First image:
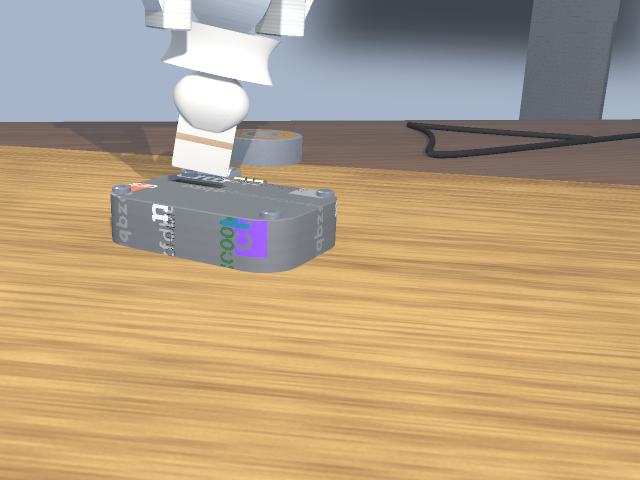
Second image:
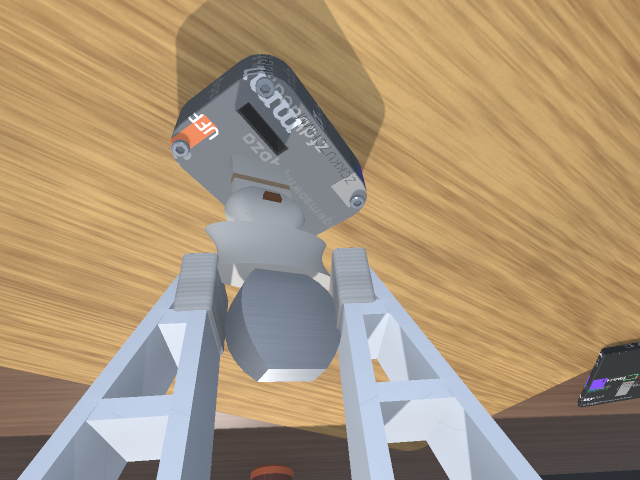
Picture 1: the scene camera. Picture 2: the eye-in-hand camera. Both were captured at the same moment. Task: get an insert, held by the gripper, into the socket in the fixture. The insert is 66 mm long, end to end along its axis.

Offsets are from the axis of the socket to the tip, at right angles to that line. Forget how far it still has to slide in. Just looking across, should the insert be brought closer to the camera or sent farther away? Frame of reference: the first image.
farther away
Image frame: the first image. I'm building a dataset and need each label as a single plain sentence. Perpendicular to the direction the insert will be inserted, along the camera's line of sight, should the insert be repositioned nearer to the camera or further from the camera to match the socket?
It should be repositioned further from the camera.
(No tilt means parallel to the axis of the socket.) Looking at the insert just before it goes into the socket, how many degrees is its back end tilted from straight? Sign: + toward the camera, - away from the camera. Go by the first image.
+4°
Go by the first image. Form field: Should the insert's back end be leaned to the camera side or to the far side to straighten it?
The back end should be leaned 4° to the far side.
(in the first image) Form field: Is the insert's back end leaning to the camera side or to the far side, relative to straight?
The back end leans 4° to the camera side.
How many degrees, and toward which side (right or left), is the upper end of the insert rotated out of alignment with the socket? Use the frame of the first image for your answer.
10° to the right
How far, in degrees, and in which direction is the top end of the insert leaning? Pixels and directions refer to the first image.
10° to the right
